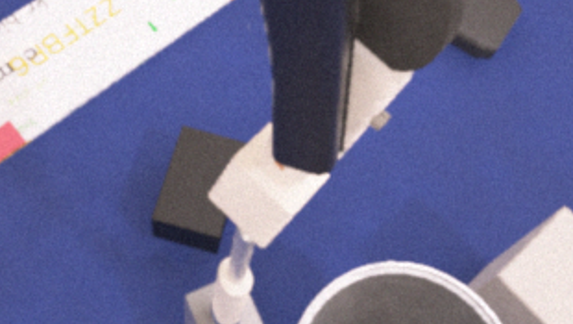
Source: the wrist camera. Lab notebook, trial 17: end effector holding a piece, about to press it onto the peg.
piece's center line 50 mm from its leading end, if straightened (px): (282, 86)
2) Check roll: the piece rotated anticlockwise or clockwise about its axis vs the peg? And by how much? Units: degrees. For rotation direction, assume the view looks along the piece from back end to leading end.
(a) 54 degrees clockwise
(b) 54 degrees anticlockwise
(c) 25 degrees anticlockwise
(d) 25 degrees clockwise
c
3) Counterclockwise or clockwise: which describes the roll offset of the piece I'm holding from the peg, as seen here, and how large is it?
Counterclockwise, 25°.
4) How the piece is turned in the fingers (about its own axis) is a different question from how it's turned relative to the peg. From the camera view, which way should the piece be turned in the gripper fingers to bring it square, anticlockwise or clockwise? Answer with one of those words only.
anticlockwise
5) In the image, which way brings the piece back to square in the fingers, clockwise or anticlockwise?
anticlockwise
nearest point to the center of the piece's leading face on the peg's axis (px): (253, 203)
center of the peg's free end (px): (247, 227)
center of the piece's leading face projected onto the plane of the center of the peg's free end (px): (247, 227)
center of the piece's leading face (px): (253, 203)
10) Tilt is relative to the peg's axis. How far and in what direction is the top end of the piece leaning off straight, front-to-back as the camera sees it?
12° away from the camera
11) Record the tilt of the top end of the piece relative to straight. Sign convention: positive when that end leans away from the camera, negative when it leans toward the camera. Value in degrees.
12°
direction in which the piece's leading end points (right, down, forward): [-0.35, 0.57, 0.74]
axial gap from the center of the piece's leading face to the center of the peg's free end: 16 mm
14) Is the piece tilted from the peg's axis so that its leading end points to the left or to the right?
left
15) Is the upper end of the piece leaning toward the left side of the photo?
No
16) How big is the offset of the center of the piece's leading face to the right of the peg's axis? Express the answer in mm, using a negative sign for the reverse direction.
0
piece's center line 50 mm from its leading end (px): (372, 51)
